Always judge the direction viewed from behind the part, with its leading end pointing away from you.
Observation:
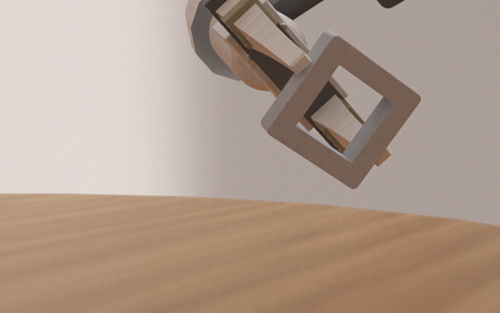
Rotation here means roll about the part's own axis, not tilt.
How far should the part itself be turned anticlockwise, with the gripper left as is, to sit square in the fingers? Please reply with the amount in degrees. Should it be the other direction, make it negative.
13
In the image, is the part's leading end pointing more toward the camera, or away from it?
Toward
